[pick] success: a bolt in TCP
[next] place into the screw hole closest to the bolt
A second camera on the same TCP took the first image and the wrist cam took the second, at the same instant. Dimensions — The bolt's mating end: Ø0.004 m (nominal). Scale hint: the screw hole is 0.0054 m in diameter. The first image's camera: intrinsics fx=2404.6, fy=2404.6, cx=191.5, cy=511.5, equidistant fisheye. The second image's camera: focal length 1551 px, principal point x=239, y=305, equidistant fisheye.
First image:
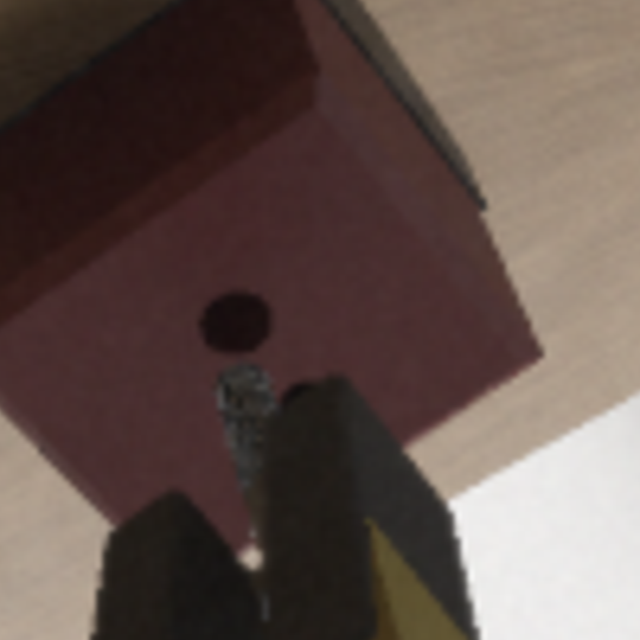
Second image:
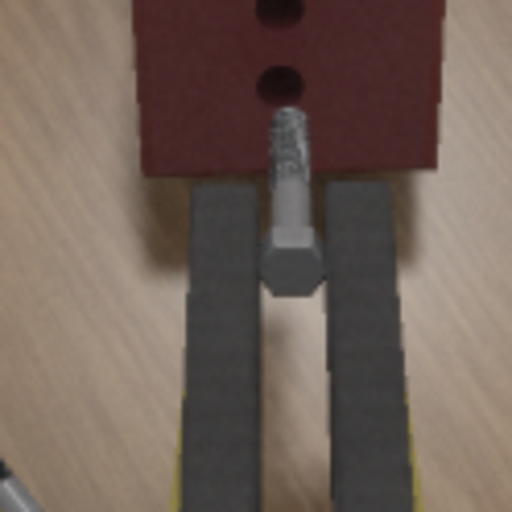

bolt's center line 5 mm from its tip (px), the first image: x=252, y=421
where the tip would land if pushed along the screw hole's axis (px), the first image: x=228, y=327
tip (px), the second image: x=289, y=122
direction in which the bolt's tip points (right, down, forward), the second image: [0.02, -0.59, 0.81]
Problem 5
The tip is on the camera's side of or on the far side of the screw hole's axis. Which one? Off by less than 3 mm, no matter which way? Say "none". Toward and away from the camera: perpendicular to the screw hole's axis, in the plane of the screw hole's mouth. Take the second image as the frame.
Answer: none
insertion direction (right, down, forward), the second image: [-0.02, -0.58, 0.82]
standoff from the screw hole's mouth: 8.2 mm
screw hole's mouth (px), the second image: x=280, y=86
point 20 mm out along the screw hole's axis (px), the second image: x=289, y=178
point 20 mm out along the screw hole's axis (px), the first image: x=272, y=476
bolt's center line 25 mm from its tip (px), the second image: x=292, y=254
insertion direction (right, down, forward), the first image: [-0.10, -0.56, 0.82]
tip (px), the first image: x=242, y=385
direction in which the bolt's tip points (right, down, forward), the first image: [-0.13, -0.53, 0.84]
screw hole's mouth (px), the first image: x=236, y=323
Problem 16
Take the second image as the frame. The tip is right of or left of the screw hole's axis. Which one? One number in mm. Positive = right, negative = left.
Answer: 0.6
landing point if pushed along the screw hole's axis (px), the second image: x=285, y=87
